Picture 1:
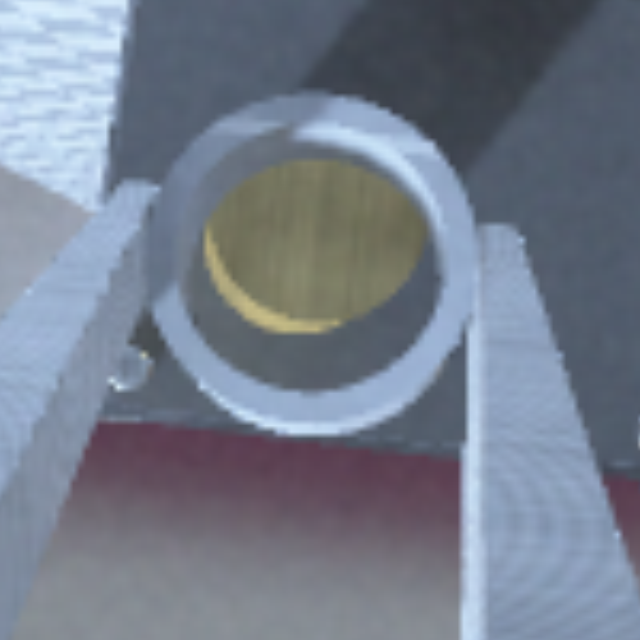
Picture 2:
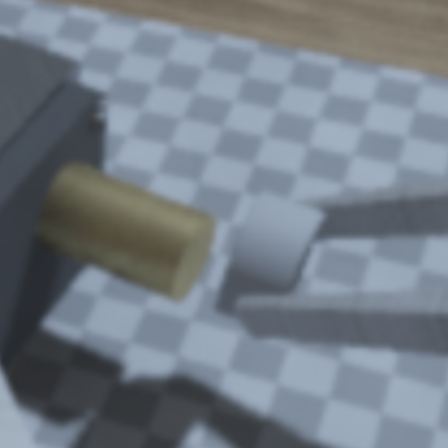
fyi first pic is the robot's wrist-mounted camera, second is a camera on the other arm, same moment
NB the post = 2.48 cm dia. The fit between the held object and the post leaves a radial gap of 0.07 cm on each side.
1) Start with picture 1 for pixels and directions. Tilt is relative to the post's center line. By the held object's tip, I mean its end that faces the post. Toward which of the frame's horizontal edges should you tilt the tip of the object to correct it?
Toward the top edge
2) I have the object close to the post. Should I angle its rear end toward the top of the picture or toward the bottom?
Bottom
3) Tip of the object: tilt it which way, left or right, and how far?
5° to the left
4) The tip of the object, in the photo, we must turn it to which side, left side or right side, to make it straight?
left
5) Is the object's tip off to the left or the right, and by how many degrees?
The right, 5°
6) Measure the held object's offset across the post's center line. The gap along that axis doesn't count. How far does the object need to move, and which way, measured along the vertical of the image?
8.5 mm toward the top
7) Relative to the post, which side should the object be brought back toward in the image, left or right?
Right
